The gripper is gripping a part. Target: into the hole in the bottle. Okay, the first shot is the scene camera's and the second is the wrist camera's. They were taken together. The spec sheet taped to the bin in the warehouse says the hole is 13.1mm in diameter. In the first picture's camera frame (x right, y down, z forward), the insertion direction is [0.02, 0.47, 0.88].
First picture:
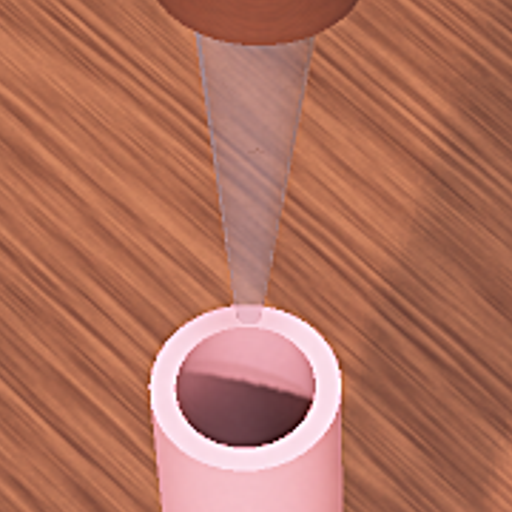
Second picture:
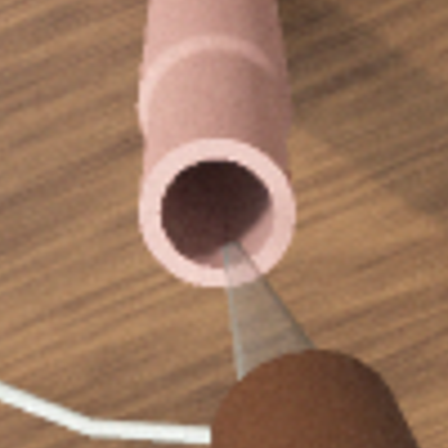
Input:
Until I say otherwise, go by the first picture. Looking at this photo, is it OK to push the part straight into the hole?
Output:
Not yet. Tilt the part's back end 3 degrees left and 10 degrees to the near side, pivoting on its tip. Shift the part 0.7 mm left and 1.9 mm to the near side. Then guide it straight in.
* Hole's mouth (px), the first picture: (245, 386)
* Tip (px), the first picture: (248, 315)
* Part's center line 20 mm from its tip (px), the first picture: (252, 163)
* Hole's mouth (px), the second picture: (217, 214)
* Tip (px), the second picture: (232, 250)
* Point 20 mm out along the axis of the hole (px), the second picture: (218, 271)
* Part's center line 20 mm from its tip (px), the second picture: (264, 328)
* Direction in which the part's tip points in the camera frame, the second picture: [-0.27, -0.50, 0.82]
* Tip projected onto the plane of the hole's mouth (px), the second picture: (231, 223)
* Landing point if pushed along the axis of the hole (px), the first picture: (251, 369)

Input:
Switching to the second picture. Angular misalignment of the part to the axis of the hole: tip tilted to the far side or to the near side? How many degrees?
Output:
Near side, 6 degrees

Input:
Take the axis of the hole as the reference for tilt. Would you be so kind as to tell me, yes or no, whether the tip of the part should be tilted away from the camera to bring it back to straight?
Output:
Yes
